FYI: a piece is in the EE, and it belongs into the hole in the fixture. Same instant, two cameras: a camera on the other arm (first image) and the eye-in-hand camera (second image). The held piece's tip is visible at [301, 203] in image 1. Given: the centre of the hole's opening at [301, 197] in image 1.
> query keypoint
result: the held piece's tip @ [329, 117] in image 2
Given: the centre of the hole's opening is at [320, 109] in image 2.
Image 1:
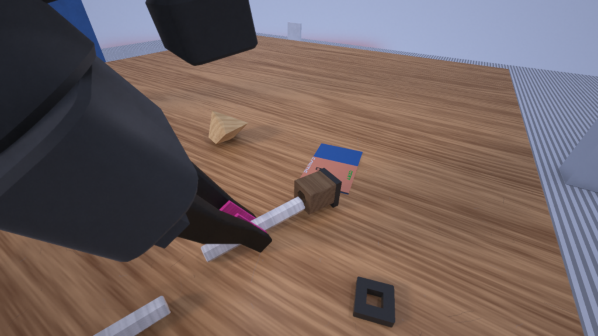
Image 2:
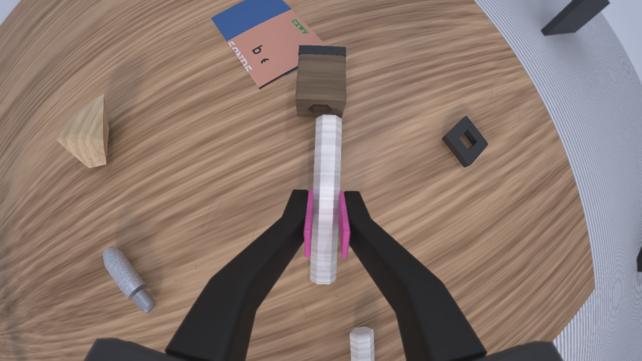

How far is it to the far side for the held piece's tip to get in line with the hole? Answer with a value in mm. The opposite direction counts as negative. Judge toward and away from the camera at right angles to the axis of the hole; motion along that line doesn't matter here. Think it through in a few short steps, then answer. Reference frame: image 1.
Image 1: leading end at [301, 203], hole at [301, 197]
Image 2: leading end at [329, 117], hole at [320, 109]
Let g be the gap along the axis, d the offset away from image 1's camera, and s the offset downward in image 1
s ≈ 4.6 mm
In image 1 it looks 2.6 mm out along the axis: 0.9 g + 0.43 d = 2.6
In image 2 it looks 4.8 mm across the axis (right is positive): -0.67 d + 0.74 s = 4.8
Solving: g = 3.9 mm, d = -2.1 mm
=> 2.1
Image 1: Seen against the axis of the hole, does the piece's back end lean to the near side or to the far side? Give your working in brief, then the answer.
If it were straight, the piece would be seen about 65° from end-on
It's seen about 70° from end-on
Its back end leans 70 - 65 = 5° to the far side, so its leading end points to the near side
=> Far side
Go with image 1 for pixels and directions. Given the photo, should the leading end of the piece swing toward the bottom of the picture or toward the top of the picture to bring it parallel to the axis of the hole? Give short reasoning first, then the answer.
Leading end at [301, 203]
50 mm back along its center line: [248, 231]
If it were straight, that would be at [247, 227]
The difference has a component of 4.2 px toward the bottom of the picture
At about 1.29 px/mm, that's 4.2 / 1.29 = 3.3 mm
Its back end leans asin(3.3 / 50) = 4° that way, so its leading end points toward the top of the picture
=> Down
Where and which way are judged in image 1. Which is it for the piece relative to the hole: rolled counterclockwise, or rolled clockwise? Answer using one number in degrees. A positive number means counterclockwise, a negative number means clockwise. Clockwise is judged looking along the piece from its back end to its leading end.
2
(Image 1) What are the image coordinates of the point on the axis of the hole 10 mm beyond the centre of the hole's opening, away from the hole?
[292, 201]
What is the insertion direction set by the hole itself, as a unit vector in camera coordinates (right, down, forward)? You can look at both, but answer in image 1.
[0.83, -0.31, 0.46]
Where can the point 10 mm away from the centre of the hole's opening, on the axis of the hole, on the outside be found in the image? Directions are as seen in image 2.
[319, 127]
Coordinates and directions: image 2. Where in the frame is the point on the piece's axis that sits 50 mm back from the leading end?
[325, 213]
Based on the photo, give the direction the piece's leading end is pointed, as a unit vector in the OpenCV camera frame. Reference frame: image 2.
[0.04, -1.00, 0.05]
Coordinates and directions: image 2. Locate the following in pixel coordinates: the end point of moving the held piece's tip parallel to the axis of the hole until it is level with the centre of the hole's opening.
[329, 110]
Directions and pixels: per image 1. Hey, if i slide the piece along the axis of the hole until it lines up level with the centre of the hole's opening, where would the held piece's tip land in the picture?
[304, 201]
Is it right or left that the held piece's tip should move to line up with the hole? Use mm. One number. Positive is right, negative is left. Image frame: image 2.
-4.8
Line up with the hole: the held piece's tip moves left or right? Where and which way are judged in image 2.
Left
